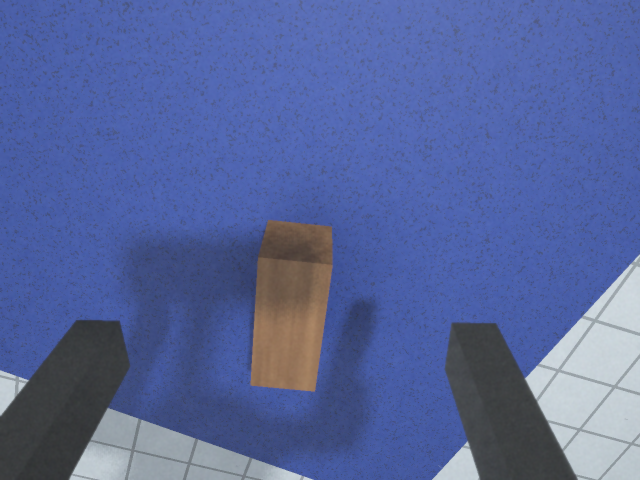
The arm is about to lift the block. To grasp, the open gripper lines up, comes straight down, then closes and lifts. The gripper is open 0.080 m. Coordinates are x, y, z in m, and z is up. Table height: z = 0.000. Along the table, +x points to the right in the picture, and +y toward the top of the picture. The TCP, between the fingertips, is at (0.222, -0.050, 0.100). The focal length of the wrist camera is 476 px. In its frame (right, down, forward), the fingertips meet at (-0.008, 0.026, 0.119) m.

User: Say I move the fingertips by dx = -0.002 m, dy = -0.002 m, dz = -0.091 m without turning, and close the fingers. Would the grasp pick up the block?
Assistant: No.

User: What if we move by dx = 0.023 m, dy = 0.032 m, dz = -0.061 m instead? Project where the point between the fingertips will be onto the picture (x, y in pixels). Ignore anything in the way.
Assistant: (367, 149)

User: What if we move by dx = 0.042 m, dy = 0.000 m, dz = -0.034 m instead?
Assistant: (430, 274)

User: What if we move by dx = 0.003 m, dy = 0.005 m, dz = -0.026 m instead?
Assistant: (302, 273)

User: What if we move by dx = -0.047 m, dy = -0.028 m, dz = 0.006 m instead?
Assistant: (110, 440)

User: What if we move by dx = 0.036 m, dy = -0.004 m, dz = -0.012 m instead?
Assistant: (419, 327)

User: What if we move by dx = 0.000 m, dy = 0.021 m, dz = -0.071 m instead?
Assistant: (299, 172)

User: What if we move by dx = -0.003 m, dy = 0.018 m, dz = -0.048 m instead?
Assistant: (286, 201)

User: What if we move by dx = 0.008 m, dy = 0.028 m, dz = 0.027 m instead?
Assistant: (313, 316)
